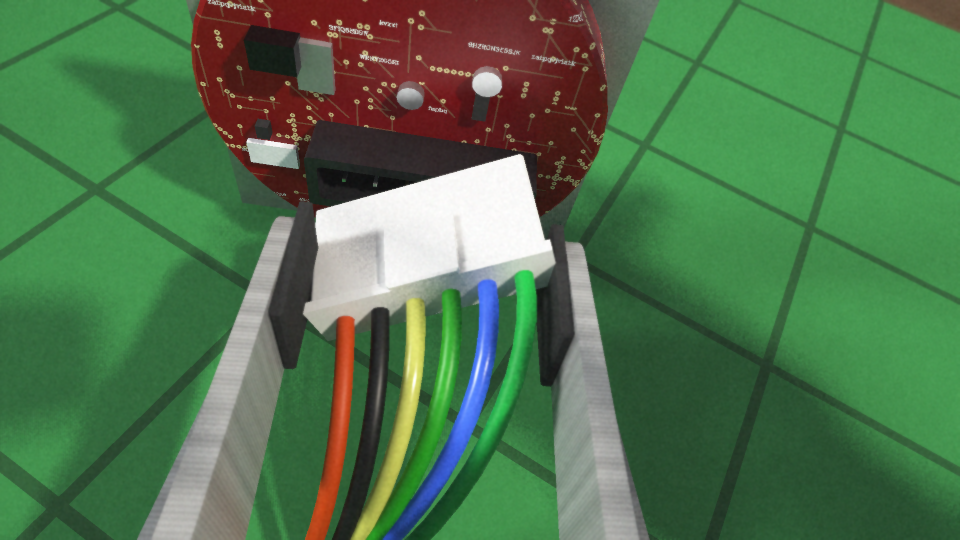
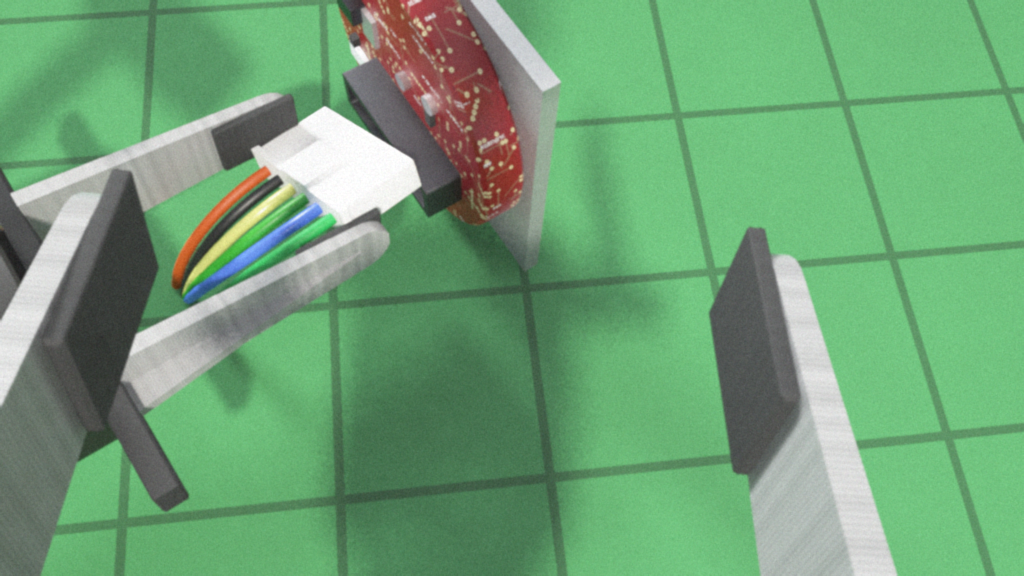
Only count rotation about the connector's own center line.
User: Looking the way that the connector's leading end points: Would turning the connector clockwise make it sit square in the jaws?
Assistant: yes

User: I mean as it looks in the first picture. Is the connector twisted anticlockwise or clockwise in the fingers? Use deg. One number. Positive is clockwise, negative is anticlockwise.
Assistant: -21

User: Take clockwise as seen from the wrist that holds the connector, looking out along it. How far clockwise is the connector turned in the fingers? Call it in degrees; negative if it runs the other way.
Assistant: -21
